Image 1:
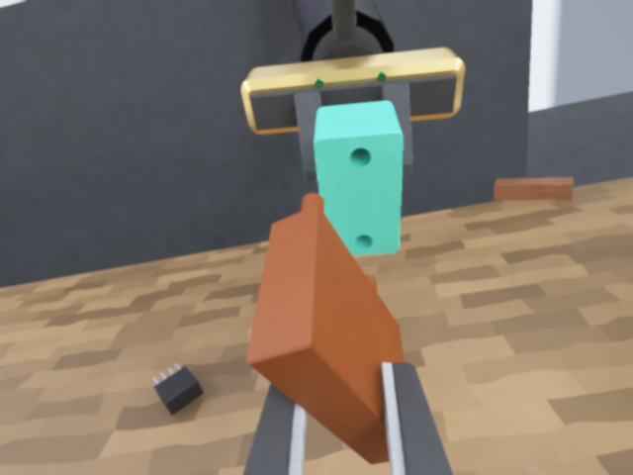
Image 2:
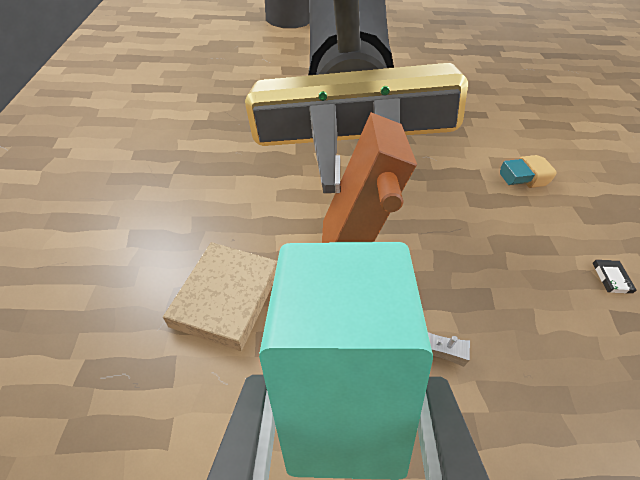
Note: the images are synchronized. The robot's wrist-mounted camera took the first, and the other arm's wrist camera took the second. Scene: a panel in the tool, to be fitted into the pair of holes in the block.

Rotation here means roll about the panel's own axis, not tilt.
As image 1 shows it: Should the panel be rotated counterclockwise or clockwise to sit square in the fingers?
clockwise
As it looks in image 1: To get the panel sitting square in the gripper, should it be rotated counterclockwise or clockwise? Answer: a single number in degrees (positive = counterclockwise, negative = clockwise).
-25
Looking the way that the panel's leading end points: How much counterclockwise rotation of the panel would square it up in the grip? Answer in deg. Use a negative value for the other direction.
-25
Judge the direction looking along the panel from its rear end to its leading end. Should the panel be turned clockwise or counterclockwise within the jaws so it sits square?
clockwise
